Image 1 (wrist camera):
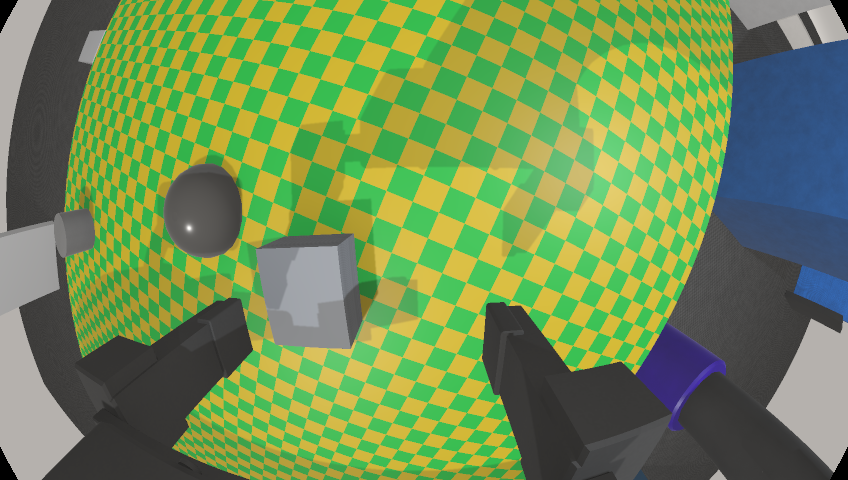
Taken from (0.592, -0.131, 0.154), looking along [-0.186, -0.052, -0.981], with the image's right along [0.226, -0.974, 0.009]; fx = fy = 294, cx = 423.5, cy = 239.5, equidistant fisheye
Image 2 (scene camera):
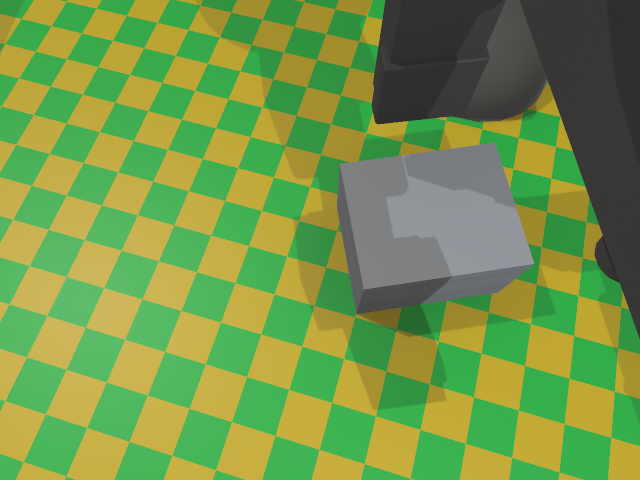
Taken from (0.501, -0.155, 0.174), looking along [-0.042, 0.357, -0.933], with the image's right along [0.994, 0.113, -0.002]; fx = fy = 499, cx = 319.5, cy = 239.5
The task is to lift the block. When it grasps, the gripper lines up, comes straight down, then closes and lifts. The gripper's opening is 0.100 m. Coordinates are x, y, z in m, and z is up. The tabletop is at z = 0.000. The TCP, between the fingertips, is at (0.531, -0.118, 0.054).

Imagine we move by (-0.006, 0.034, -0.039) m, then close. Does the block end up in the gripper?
Yes

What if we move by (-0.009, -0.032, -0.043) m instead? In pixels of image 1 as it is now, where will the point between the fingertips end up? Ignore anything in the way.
(428, 321)

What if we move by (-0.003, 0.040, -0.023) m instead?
(285, 295)

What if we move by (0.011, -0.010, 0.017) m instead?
(378, 337)

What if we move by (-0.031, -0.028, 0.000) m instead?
(408, 404)

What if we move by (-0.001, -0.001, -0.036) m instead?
(372, 302)

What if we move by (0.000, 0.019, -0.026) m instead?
(327, 297)

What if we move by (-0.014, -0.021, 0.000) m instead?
(401, 373)
